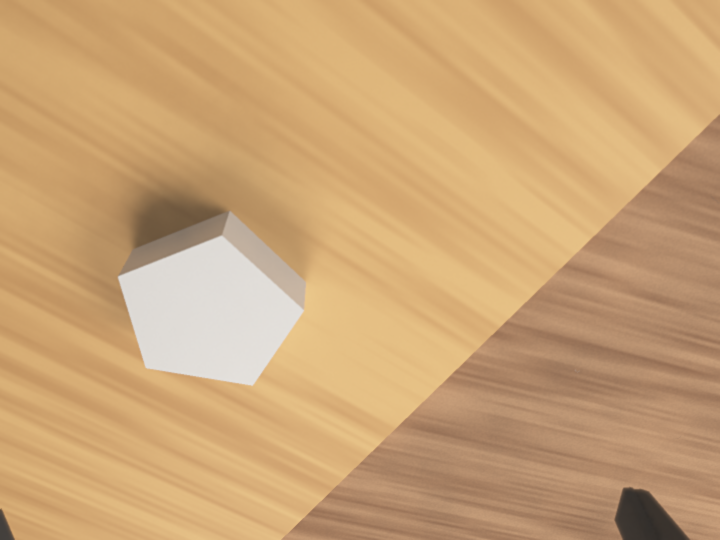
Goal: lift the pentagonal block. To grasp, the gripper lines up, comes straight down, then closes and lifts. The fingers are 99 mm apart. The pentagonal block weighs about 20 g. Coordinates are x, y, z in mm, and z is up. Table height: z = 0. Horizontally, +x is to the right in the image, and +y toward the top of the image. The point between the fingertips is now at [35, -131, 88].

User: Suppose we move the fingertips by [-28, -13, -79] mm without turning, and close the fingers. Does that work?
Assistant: Yes.

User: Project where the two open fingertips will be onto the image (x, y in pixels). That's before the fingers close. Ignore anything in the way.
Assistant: [39, 316] and [402, 305]
